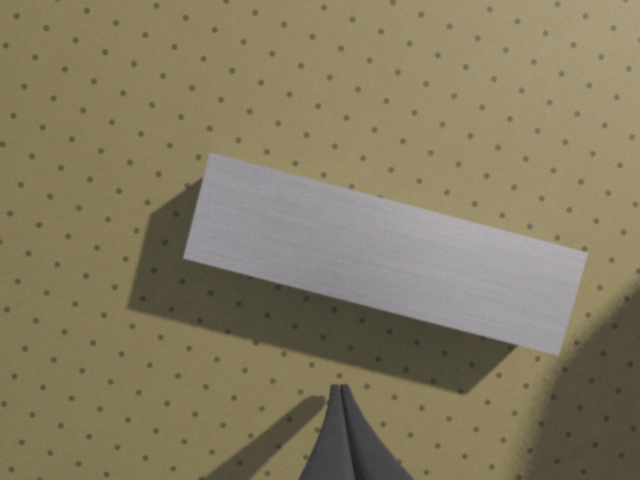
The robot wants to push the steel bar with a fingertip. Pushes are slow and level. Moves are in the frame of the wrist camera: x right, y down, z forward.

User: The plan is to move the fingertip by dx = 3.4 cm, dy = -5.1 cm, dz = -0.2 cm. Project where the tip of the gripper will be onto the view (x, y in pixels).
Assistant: (438, 242)

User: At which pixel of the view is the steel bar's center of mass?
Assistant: (381, 253)

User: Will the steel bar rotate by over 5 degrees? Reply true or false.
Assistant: true
